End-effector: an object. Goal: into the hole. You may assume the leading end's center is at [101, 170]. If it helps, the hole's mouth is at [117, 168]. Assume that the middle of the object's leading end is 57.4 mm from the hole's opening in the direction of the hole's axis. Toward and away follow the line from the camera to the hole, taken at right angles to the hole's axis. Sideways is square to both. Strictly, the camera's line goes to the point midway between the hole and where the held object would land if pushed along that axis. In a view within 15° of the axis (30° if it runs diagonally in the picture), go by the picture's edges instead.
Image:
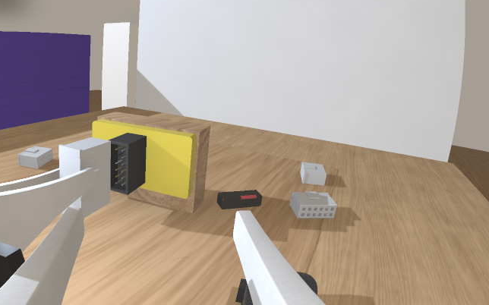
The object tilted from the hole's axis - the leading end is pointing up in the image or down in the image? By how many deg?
down, 2°

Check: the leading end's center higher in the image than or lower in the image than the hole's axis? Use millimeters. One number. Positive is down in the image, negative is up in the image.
-4.2

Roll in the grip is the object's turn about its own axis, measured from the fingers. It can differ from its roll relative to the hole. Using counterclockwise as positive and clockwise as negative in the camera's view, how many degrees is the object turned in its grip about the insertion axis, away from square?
-13°

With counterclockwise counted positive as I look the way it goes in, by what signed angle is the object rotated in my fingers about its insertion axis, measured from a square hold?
-13°

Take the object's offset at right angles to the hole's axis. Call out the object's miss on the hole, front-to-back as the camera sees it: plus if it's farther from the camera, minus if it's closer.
-33.4 mm
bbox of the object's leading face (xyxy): [91, 137, 111, 202]
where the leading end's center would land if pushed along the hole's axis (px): [145, 147]
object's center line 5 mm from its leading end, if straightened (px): [96, 172]
